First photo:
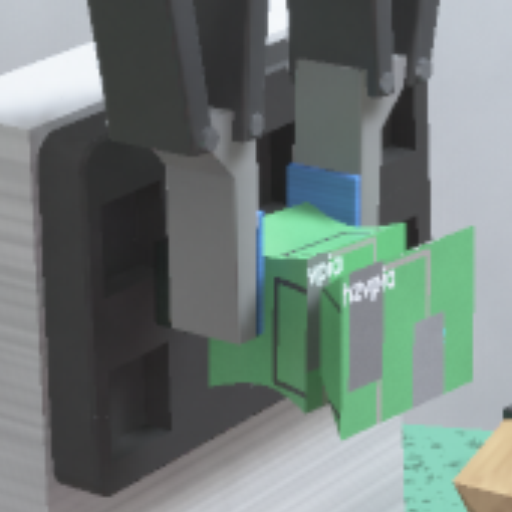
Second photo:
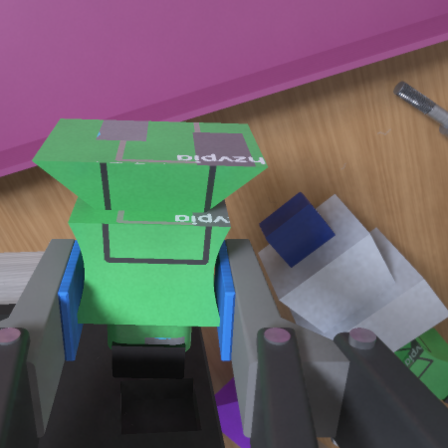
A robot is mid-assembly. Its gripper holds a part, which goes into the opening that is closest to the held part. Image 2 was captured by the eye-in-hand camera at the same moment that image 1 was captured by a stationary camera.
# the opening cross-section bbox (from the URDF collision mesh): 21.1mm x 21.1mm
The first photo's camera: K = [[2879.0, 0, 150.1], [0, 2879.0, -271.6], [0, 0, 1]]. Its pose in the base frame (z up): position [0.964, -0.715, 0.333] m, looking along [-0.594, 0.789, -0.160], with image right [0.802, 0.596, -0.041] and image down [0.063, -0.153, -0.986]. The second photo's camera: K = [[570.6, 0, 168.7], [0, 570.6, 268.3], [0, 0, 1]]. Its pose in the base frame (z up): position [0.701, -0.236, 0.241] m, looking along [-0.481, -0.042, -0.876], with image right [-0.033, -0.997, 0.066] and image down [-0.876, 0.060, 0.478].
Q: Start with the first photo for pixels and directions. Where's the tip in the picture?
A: [181, 272]
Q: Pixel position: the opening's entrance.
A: [133, 238]
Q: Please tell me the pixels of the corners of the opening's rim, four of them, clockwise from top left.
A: [100, 205], [161, 179], [164, 270], [104, 299]
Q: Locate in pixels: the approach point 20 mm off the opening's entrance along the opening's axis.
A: [205, 255]
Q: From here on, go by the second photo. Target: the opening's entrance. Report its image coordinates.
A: [158, 404]
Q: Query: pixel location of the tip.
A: [149, 357]
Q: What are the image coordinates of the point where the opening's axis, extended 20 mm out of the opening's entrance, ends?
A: [158, 345]
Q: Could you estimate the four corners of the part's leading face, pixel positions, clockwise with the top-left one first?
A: [119, 338], [180, 339], [182, 379], [114, 377]
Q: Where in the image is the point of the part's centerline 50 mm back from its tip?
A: [151, 184]
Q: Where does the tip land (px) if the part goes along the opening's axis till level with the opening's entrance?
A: [149, 389]
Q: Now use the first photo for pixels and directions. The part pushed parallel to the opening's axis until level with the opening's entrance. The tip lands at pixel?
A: [140, 262]
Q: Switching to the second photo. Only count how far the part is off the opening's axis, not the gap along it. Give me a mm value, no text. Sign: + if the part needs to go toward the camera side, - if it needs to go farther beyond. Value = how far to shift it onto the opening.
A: 6
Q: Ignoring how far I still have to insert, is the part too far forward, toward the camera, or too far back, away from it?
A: It's too far back.
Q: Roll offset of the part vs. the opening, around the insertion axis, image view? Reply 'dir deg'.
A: cw 4
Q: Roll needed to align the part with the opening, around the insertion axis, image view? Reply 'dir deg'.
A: ccw 4
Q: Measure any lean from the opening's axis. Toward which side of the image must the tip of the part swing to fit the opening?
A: Right
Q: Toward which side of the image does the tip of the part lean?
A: Left
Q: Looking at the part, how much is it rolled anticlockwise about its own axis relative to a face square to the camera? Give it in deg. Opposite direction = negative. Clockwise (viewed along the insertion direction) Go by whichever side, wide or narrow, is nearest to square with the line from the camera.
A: -1
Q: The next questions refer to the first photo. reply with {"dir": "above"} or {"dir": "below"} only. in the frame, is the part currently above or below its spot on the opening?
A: {"dir": "below"}
